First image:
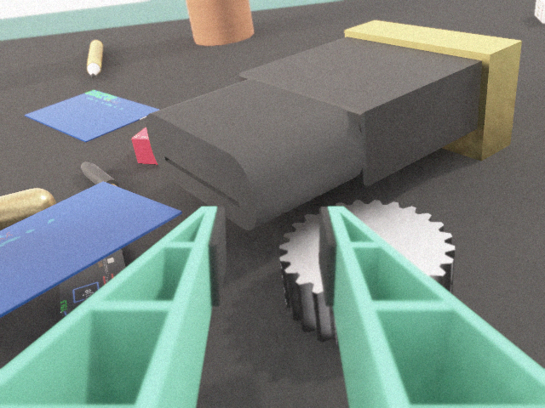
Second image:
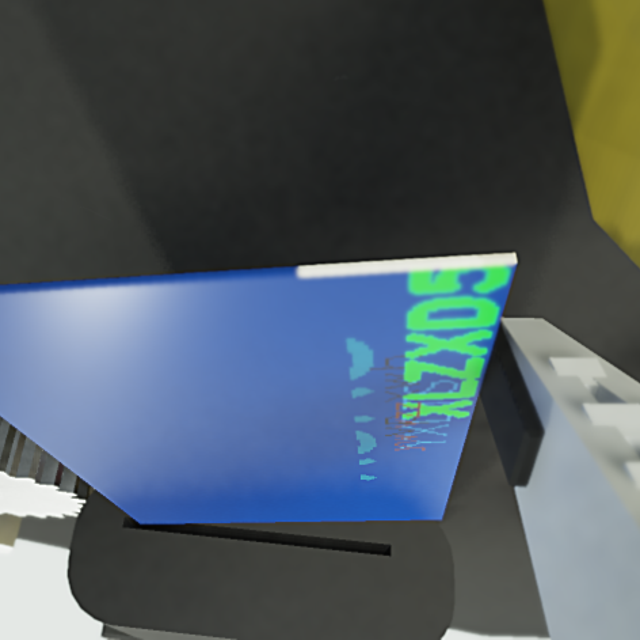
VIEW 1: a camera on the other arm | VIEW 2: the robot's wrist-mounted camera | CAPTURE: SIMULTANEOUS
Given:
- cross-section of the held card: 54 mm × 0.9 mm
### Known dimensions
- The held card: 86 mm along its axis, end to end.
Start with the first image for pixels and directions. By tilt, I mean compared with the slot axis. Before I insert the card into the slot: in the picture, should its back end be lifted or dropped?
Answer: Lifted
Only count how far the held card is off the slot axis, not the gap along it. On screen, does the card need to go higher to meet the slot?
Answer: No
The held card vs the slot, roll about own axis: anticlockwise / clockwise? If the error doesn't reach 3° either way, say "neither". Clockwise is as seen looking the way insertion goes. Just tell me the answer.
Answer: anticlockwise
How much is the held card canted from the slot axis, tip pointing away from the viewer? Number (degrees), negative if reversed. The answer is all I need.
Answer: +7
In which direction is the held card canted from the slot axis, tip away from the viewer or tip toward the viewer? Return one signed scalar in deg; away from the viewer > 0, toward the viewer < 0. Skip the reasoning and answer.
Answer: +7
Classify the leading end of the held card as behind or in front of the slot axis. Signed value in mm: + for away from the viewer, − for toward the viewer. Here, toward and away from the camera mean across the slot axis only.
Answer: +4.9
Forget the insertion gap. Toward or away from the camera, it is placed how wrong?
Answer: Too far away from the camera
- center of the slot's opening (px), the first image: (198, 179)
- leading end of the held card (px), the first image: (139, 195)
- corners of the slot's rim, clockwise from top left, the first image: (164, 156), (238, 202), (239, 207), (165, 161)
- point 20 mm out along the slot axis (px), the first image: (150, 200)
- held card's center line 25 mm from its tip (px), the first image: (77, 227)
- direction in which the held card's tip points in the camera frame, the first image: [0.70, -0.44, 0.56]
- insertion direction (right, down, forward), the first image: [0.79, -0.39, 0.47]
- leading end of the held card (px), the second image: (287, 519)
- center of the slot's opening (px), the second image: (256, 536)
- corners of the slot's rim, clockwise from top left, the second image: (125, 516), (390, 544), (390, 556), (123, 527)
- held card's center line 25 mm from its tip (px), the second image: (268, 482)
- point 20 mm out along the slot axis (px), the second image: (255, 515)
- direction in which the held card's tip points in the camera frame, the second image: [0.15, 0.51, 0.85]
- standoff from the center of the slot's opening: 21.7 mm
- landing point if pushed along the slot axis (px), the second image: (283, 540)
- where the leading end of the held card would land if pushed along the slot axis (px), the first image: (190, 174)
